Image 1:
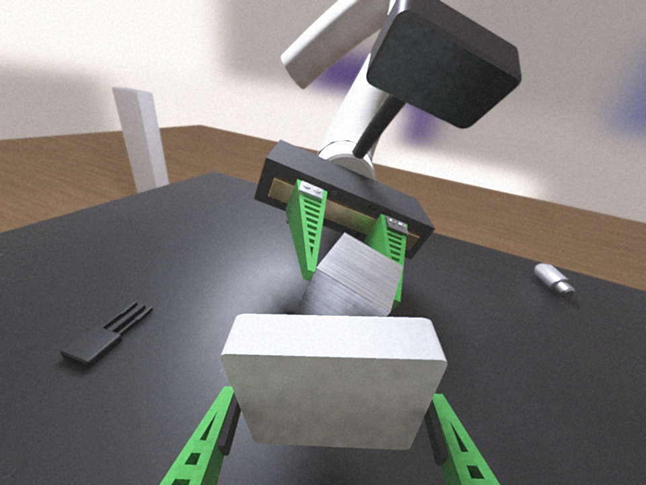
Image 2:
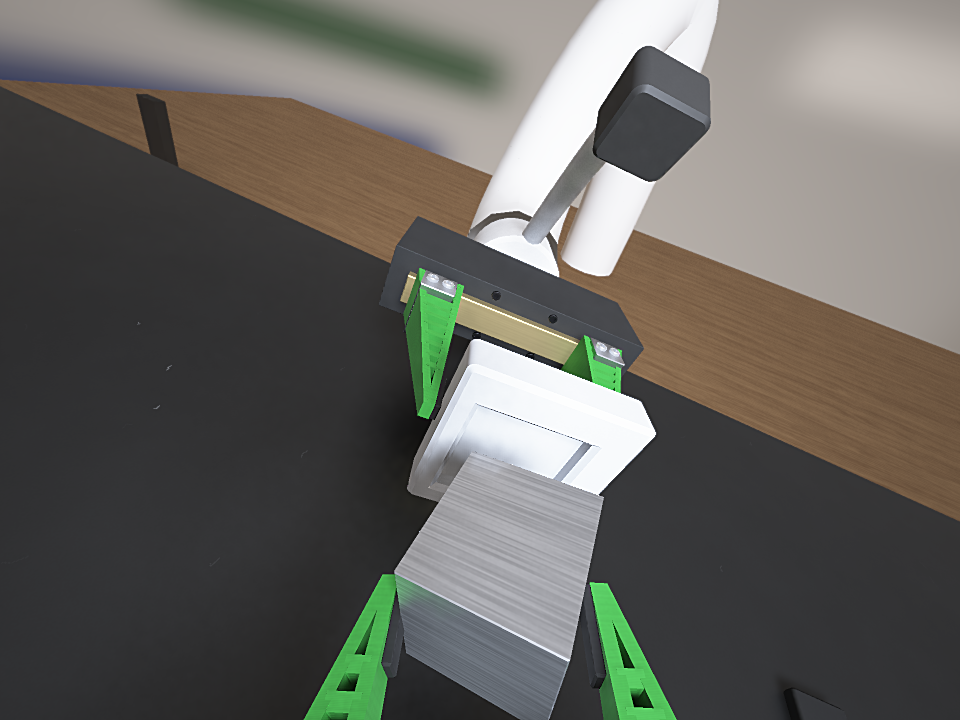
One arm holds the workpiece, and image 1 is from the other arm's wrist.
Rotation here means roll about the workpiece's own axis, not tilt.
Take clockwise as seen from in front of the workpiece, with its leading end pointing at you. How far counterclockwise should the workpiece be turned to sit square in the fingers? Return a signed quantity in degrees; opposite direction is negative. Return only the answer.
-2.8
